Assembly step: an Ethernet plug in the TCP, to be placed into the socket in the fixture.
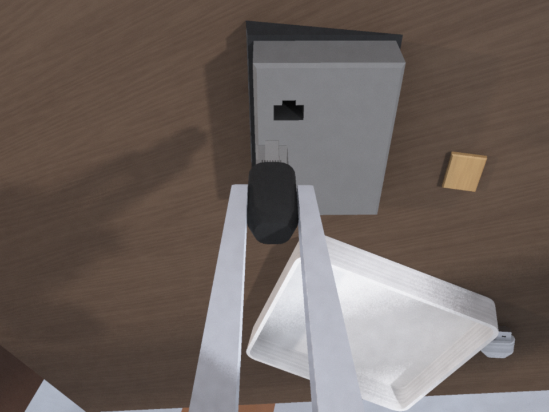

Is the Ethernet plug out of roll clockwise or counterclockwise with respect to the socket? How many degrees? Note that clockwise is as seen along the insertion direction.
clockwise, 1°
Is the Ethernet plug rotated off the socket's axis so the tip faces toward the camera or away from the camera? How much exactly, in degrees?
away, 2°
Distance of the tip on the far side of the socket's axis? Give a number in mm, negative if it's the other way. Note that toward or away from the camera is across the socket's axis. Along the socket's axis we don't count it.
+3.6
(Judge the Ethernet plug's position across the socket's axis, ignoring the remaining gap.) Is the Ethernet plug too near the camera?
No
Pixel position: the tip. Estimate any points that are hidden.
[271, 152]
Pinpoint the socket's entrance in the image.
[288, 112]
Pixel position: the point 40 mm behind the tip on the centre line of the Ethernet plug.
[272, 224]
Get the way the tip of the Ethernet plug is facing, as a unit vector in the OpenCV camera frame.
[-0.02, -0.64, 0.76]
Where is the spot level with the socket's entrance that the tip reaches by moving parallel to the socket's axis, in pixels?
[271, 121]
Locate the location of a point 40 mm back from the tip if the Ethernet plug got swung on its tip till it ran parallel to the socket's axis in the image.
[272, 227]
